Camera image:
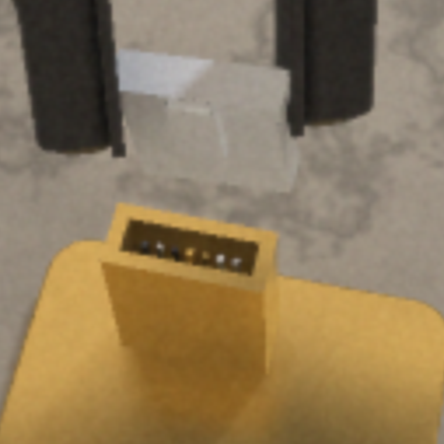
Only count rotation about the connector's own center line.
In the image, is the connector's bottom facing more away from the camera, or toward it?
away
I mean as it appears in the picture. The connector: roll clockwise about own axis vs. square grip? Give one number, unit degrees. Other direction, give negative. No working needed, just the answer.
22
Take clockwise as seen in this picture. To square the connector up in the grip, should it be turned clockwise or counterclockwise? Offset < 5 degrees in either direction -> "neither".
counterclockwise
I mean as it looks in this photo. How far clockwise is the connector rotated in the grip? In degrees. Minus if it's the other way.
22
